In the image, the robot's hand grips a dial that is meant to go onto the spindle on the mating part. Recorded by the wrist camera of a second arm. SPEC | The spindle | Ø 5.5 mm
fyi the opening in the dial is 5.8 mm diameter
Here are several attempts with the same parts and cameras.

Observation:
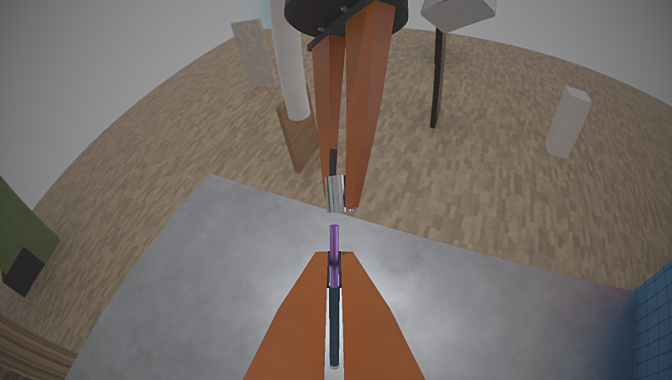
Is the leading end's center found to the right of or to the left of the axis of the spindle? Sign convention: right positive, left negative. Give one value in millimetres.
4.6
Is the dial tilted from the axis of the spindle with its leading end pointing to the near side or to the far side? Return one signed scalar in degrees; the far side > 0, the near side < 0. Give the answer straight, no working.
-9
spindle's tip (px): [334, 225]

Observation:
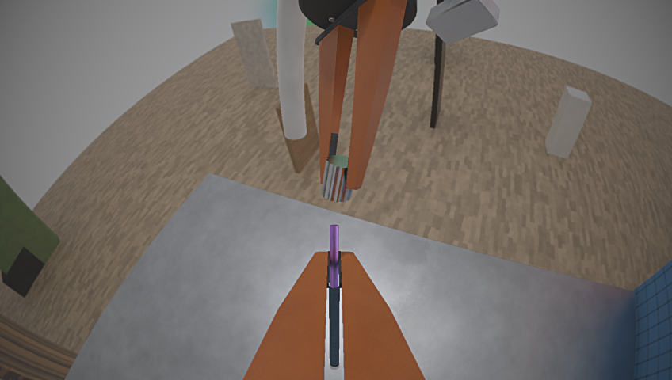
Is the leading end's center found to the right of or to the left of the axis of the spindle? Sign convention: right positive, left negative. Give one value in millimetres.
1.1
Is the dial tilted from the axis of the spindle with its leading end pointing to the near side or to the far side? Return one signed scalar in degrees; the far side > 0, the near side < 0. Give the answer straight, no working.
24
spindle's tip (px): [334, 225]

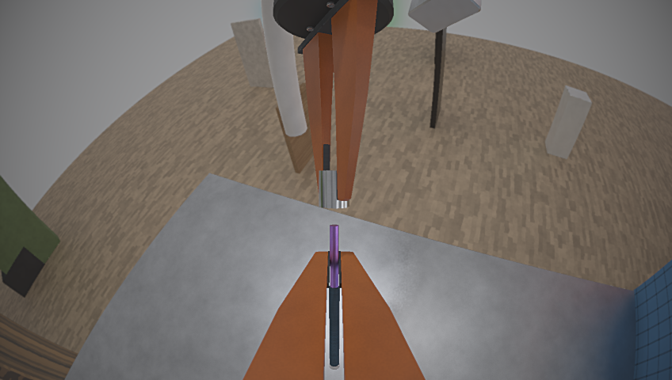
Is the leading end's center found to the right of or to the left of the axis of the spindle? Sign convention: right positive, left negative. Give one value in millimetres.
0.0
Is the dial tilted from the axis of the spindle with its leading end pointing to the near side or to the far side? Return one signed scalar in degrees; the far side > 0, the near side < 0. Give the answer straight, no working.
0
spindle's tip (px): [334, 225]

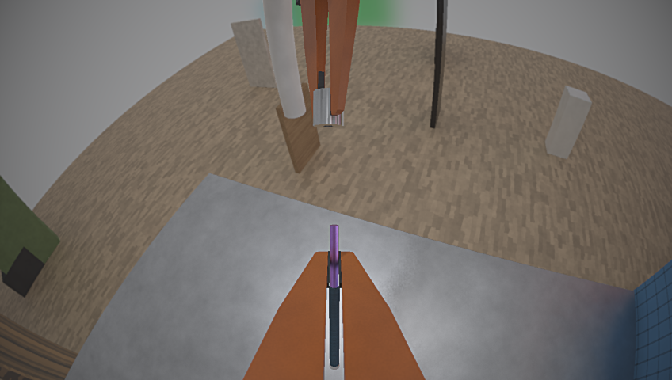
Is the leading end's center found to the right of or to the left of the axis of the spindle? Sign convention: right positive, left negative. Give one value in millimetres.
-3.6
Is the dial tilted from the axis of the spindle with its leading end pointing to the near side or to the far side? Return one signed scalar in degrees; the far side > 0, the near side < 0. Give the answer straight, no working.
0
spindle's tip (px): [334, 225]

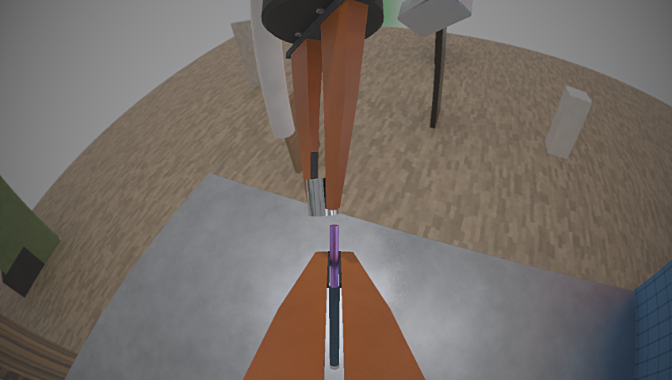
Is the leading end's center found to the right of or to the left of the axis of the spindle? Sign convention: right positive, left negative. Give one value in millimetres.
-6.2
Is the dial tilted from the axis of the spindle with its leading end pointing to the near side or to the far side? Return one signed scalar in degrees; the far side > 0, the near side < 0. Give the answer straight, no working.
-4
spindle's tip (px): [334, 225]
